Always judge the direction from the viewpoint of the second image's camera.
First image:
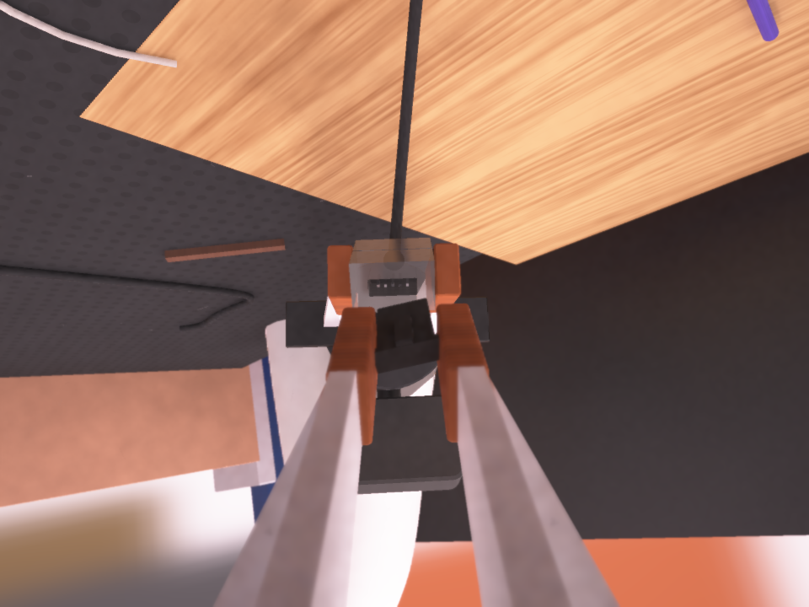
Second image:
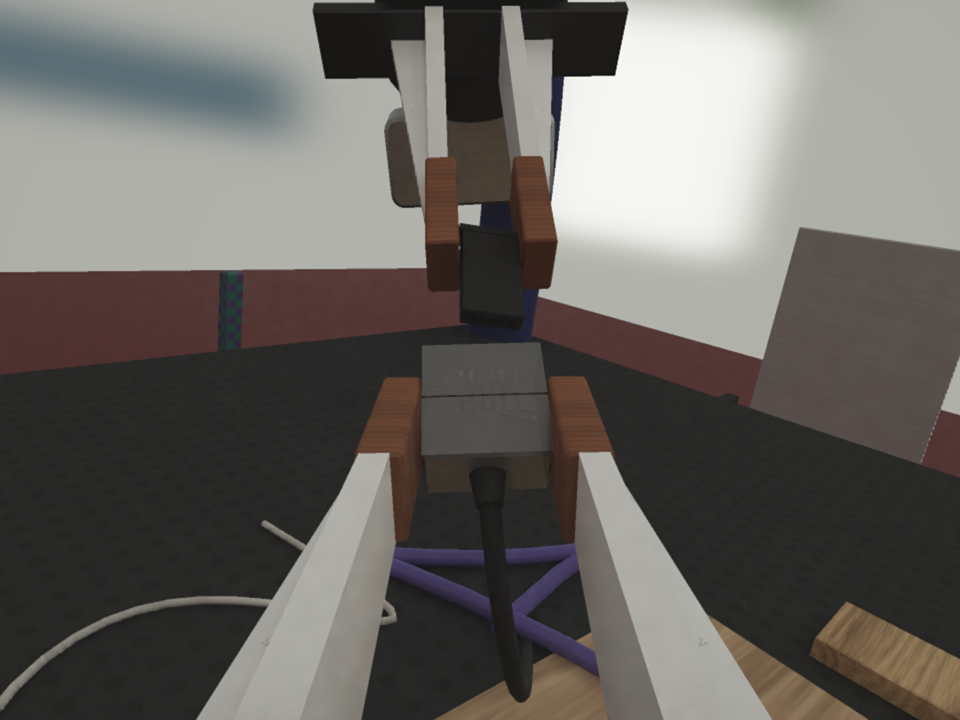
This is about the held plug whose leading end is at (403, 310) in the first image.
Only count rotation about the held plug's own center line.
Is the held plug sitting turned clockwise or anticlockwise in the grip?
clockwise
